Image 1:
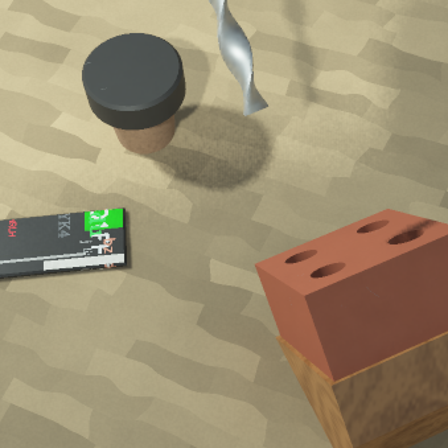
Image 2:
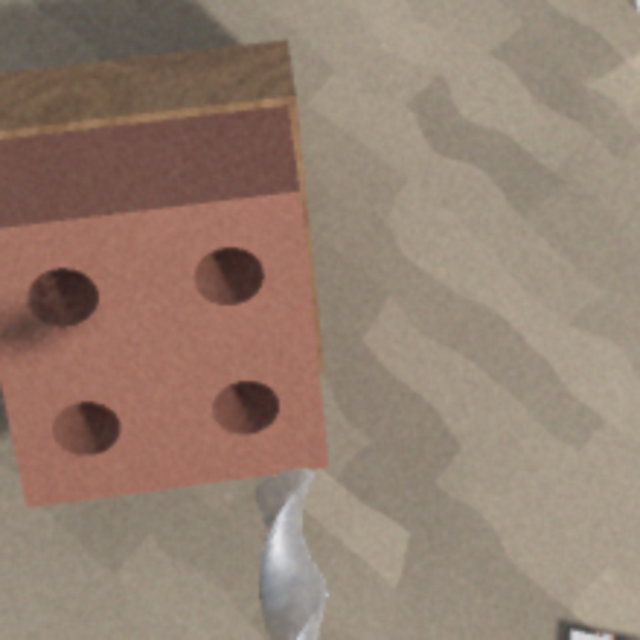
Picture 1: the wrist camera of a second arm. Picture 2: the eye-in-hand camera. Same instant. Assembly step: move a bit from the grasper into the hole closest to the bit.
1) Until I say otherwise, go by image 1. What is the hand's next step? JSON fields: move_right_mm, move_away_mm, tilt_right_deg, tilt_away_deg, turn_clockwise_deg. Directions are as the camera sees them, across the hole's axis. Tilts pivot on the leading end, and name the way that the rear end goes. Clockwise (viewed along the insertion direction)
{"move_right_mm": 3.8, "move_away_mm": 3.2, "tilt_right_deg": 0, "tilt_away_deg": 0, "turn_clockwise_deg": 0}
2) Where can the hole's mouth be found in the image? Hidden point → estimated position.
[327, 270]
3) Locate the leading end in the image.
[256, 111]
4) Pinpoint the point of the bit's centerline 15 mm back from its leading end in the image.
[234, 45]
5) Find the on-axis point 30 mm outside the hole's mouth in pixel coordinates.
[288, 153]
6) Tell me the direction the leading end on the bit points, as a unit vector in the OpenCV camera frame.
[0.33, 0.90, 0.30]
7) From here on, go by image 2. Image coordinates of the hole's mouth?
[229, 276]
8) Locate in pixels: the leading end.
[283, 483]
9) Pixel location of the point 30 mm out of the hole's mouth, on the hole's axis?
[239, 431]
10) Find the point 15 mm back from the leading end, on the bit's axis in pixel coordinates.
[293, 590]
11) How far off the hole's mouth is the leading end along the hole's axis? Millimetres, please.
41.8 mm
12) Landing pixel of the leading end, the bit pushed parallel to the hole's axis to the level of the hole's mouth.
[261, 258]
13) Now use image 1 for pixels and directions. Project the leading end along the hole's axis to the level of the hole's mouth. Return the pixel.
[314, 278]
